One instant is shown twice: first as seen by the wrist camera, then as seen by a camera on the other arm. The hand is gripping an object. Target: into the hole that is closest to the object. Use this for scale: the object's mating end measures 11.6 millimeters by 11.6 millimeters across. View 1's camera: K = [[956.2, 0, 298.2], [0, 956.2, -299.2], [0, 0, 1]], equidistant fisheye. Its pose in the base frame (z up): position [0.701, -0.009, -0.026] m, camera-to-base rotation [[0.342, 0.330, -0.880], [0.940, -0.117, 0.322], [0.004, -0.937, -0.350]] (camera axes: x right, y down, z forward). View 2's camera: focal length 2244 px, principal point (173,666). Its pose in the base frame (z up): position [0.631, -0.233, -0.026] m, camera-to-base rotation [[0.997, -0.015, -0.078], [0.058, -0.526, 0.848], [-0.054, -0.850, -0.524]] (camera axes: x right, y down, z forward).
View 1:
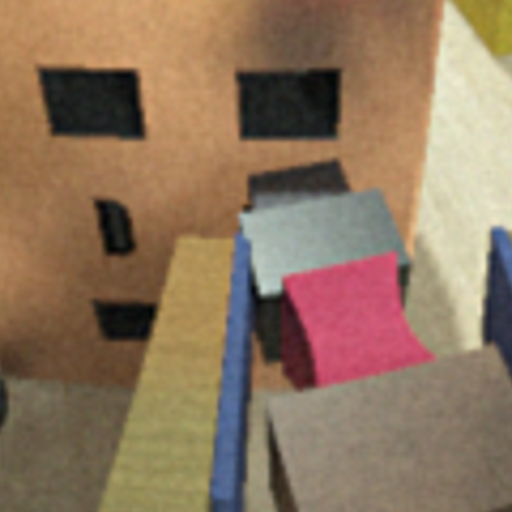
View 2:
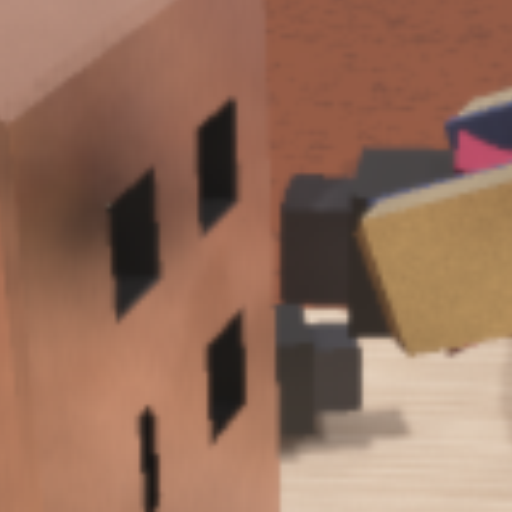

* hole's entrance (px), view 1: (289,106)
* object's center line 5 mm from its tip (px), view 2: (327,240)
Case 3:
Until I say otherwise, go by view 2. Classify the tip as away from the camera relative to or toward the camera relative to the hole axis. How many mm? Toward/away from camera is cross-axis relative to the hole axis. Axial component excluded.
away, 3 mm
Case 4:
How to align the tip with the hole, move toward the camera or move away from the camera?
toward
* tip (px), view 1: (292,193)
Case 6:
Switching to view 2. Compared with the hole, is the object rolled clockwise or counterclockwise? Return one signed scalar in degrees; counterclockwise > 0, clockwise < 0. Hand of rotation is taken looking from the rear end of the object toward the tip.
0
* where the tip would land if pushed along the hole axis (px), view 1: (291,149)
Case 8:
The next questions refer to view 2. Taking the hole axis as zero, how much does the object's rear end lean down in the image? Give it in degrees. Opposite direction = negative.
-3
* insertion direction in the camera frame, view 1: [-0.03, -0.35, 0.94]
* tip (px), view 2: (284,238)
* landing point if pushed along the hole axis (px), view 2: (221,233)
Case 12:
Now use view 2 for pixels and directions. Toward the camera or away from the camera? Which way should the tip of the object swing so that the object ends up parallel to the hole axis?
away
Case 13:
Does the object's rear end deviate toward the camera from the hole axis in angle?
no
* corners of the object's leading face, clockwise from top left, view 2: (289,177), (290,265), (279,300), (278,210)
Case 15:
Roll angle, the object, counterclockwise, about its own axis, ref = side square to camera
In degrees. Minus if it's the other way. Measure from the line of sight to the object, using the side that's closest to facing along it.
21
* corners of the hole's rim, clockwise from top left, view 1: (238,71), (339,70), (336,138), (241,140)
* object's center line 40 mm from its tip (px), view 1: (389,467)
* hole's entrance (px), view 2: (217,166)
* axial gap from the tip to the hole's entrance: 8 mm
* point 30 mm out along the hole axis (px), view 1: (295,297)
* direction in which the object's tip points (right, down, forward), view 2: [-0.99, -0.06, 0.15]
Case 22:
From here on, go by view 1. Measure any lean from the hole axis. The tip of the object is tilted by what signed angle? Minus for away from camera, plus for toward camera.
+2°
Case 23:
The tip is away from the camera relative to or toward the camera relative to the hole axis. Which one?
away
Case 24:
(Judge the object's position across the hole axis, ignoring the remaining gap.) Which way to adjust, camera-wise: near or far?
Near.
